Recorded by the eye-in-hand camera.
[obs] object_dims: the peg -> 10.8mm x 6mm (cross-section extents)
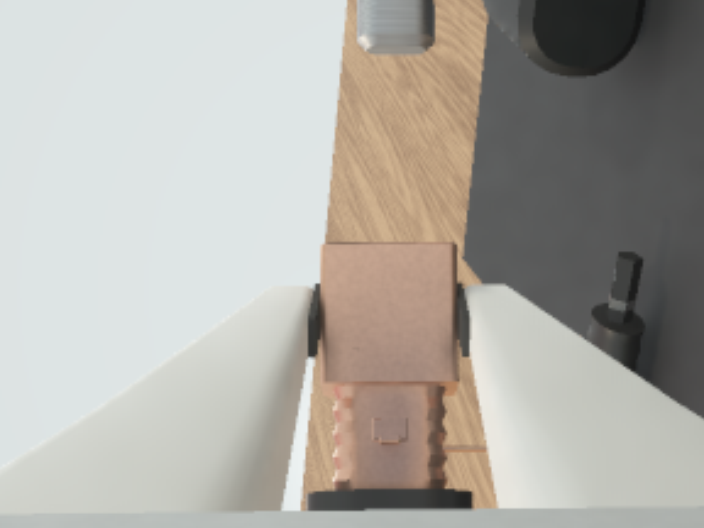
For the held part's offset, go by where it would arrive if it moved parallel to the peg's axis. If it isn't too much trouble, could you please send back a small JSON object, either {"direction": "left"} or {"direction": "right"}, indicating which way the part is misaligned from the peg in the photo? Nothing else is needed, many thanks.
{"direction": "left"}

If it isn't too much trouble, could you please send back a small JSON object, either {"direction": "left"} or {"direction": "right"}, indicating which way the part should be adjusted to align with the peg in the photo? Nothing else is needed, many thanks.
{"direction": "right"}

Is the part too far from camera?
No

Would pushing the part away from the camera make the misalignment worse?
No

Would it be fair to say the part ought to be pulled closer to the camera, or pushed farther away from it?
pushed
